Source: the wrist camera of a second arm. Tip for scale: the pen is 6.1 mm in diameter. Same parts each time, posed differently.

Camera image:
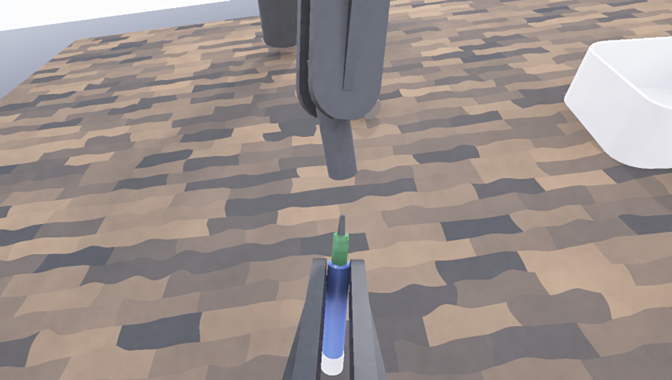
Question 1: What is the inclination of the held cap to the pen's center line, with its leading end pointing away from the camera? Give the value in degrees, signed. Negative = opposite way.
14
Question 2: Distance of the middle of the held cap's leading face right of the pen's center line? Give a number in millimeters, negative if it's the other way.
-0.8
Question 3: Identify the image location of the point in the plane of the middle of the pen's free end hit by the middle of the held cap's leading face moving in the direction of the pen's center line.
(340, 213)

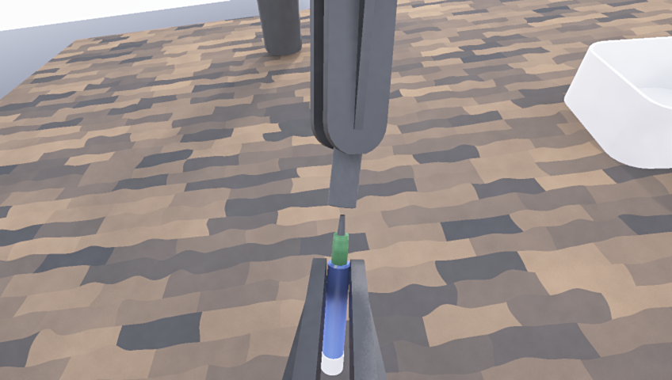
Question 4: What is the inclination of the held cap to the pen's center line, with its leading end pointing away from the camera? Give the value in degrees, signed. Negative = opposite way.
-10
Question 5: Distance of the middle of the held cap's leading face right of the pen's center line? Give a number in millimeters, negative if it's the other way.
-0.5
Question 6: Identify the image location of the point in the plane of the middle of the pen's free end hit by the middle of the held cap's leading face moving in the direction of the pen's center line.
(341, 214)

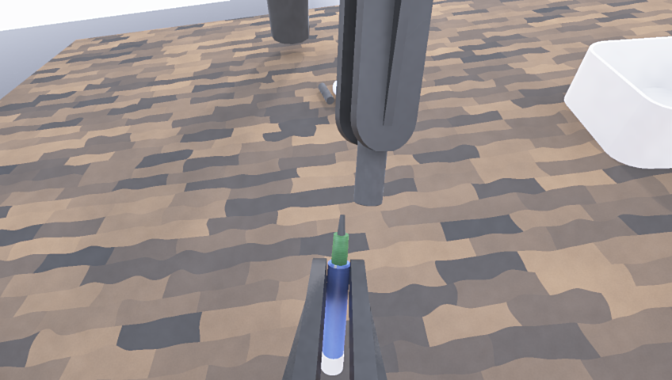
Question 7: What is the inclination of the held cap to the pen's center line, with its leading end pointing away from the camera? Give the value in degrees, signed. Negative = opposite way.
2
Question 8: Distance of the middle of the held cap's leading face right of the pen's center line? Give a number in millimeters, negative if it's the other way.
8.7
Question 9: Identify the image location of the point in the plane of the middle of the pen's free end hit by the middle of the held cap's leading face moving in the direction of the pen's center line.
(366, 215)

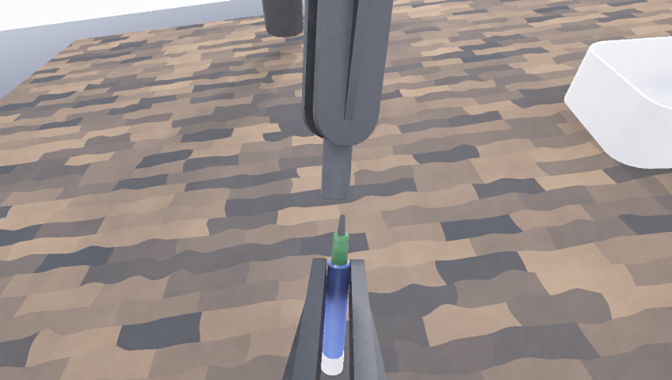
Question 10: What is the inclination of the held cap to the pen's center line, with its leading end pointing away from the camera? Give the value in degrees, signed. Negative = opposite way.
-3
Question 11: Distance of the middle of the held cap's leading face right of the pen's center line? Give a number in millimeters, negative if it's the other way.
-3.1
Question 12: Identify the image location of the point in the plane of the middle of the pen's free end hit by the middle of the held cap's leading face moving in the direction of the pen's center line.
(334, 213)

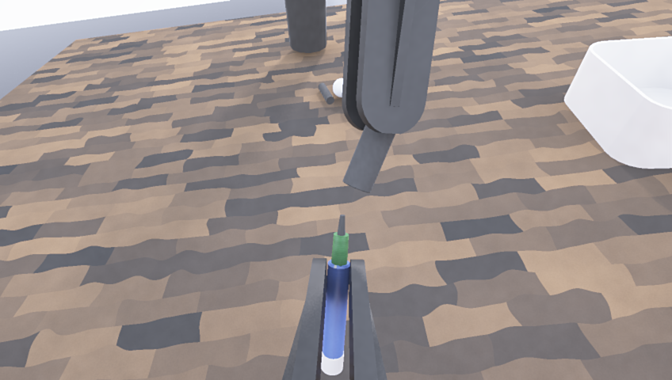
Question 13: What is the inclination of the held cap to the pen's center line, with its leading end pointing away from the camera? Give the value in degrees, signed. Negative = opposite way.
-5
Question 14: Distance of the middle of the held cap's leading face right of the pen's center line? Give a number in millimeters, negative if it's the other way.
4.1
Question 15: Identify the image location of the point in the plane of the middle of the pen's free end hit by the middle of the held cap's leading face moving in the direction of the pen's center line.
(353, 218)

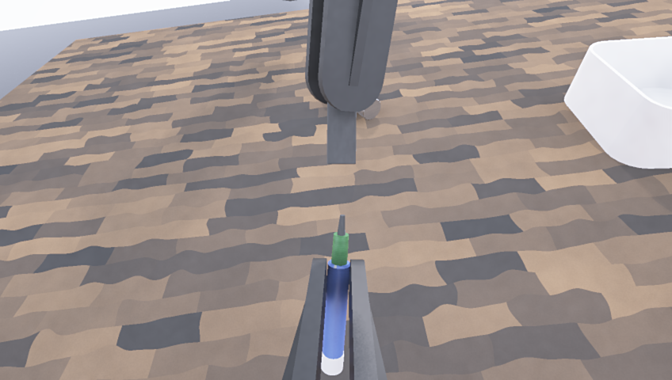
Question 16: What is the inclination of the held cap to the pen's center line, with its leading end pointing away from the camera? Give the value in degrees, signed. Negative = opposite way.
-8
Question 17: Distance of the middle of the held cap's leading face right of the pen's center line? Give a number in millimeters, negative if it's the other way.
-1.7
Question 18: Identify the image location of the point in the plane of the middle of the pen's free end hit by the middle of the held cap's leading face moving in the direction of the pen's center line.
(338, 211)

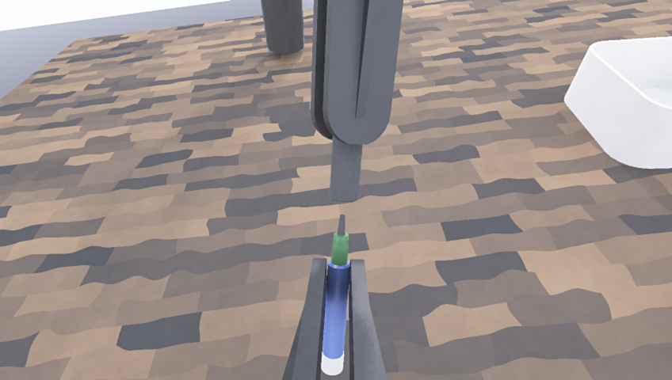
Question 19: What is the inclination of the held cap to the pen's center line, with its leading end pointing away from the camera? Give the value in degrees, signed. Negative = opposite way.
0
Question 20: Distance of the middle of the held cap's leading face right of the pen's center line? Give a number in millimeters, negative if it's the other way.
0.0
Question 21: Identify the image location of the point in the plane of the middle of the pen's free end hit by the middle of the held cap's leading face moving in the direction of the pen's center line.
(342, 215)

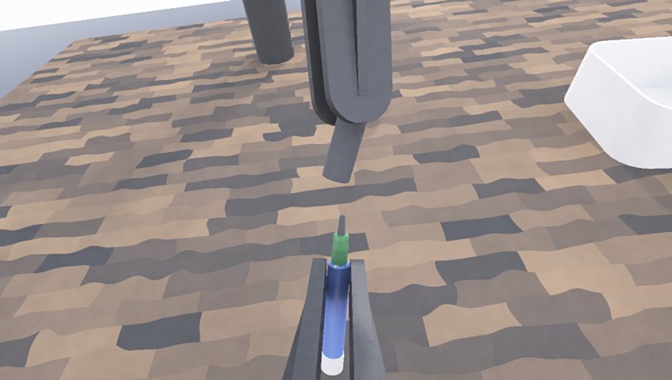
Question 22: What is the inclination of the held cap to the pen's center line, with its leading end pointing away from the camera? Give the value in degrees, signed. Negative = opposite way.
2
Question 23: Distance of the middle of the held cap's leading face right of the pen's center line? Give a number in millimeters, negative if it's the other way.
-3.4
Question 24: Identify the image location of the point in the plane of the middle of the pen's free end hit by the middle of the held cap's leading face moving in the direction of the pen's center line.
(333, 211)
